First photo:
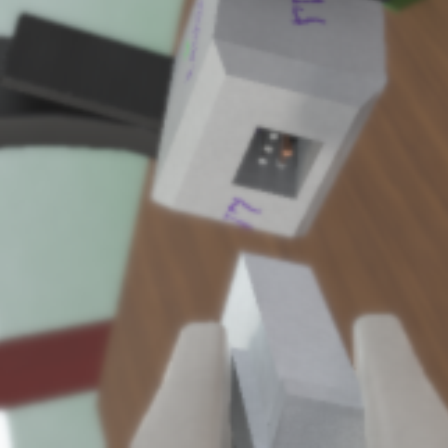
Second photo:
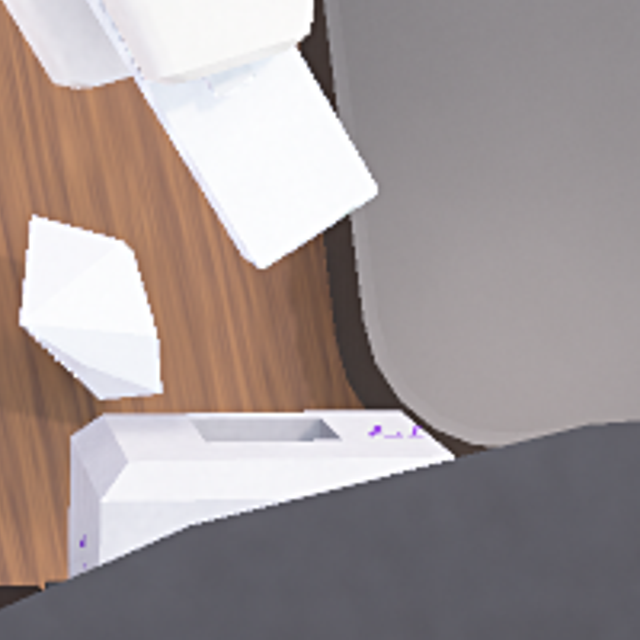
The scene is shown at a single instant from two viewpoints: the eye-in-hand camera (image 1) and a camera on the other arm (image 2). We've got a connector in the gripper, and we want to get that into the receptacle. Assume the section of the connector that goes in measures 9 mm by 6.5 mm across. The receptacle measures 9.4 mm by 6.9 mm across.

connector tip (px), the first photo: (261, 306)
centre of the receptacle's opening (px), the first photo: (276, 163)
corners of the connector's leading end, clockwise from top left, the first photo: (241, 250), (309, 265), (281, 362), (212, 348)
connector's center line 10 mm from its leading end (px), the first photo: (280, 368)
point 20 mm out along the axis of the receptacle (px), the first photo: (264, 363)
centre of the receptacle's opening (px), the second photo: (264, 429)
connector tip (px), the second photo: (310, 227)
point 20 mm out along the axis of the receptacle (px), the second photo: (279, 126)
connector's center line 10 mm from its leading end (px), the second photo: (232, 95)
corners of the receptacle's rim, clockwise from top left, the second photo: (188, 418), (320, 416), (344, 440), (205, 442)
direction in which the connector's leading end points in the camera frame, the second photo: [0.54, 0.79, 0.29]
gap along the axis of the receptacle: 1.36 cm
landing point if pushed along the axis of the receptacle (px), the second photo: (300, 428)
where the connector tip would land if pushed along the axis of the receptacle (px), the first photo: (269, 178)
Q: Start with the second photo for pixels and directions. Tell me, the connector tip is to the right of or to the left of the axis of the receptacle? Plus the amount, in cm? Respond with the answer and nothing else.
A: 0.24 cm right
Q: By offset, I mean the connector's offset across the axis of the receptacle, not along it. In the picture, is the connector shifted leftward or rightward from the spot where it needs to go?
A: It's shifted rightward.
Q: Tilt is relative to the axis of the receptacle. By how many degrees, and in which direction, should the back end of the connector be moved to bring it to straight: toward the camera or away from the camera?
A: 5°, away from the camera
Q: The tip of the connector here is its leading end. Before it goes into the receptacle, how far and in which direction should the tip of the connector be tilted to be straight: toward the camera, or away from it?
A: 5° toward the camera
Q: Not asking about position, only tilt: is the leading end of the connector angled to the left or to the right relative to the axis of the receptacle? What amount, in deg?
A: 33 degrees right
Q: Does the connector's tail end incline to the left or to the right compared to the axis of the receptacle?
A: left
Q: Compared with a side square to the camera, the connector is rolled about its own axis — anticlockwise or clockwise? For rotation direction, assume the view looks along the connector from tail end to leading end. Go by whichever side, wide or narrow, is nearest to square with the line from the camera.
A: anticlockwise
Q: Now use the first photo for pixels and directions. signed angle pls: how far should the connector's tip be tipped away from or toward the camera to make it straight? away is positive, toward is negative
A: -32°
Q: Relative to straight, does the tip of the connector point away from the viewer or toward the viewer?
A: away
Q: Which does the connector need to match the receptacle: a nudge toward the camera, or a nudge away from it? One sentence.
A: It needs a nudge toward the camera.
